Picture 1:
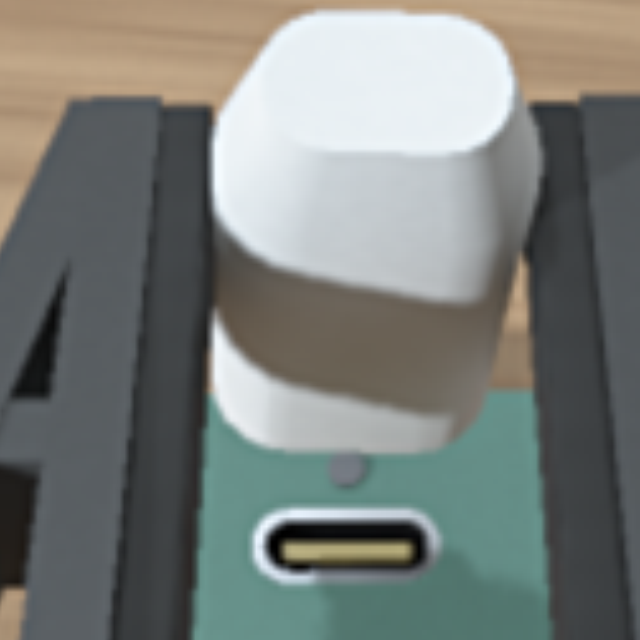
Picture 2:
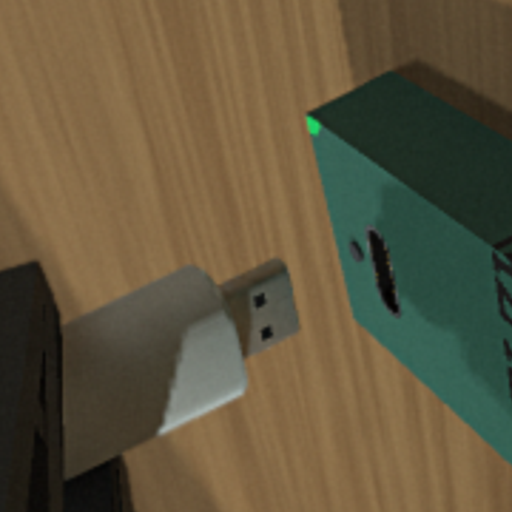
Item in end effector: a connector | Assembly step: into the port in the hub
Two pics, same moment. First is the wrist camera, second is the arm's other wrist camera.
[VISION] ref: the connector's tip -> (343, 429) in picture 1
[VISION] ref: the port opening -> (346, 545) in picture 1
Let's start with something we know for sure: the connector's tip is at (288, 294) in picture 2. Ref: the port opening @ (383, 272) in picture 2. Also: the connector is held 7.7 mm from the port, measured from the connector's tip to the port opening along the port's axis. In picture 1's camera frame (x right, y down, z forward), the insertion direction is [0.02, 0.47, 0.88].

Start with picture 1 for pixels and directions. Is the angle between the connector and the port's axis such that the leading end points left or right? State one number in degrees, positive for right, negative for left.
-3
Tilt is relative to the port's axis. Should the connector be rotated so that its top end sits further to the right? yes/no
no
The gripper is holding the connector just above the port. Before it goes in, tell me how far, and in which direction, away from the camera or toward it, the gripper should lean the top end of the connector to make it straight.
2 degrees, away from the camera
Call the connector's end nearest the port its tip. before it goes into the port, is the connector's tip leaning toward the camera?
no
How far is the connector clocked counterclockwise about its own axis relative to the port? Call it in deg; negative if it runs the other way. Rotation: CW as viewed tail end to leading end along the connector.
0
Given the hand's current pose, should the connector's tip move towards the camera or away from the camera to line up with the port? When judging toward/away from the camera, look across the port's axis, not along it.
Towards
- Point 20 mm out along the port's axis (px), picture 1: (341, 386)
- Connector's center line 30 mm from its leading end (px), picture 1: (377, 151)
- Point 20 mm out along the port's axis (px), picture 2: (182, 375)
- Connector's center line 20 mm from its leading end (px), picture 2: (90, 390)
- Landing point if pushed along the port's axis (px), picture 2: (364, 256)
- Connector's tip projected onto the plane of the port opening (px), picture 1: (344, 488)
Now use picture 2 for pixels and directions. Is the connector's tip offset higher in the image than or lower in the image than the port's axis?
Higher
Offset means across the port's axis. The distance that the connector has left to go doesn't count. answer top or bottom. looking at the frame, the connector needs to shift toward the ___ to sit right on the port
bottom
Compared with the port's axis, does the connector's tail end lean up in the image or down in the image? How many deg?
Up, 1 deg
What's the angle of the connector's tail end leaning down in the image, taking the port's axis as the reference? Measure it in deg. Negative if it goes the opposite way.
-1
